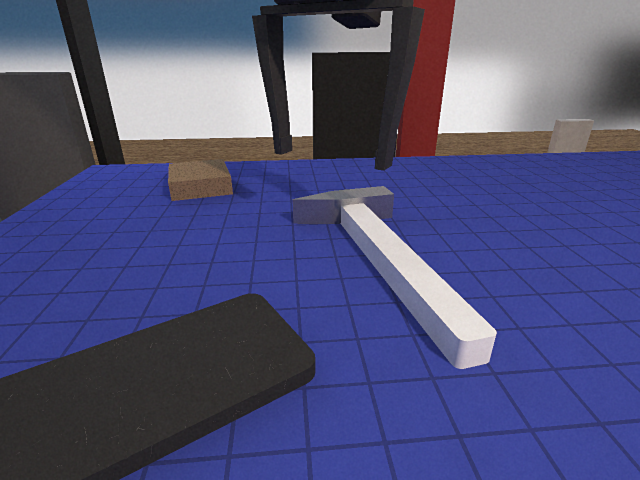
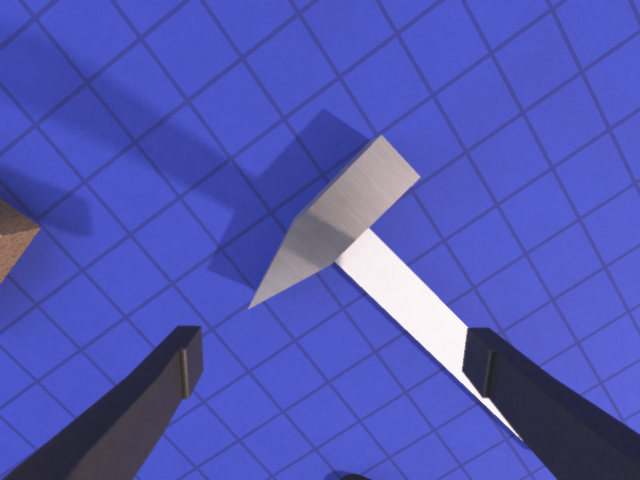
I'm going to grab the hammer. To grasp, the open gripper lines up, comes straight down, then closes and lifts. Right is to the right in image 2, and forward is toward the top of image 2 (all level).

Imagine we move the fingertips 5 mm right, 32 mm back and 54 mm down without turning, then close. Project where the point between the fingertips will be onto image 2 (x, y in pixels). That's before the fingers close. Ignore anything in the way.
(336, 349)

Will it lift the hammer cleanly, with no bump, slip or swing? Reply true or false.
false

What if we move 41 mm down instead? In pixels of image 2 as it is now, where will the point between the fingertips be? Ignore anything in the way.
(328, 301)

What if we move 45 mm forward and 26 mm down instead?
(330, 207)

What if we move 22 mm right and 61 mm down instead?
(367, 286)

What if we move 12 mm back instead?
(334, 381)

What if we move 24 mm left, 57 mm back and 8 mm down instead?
(271, 468)

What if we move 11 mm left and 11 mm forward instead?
(302, 318)

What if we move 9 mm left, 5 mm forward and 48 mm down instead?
(308, 285)
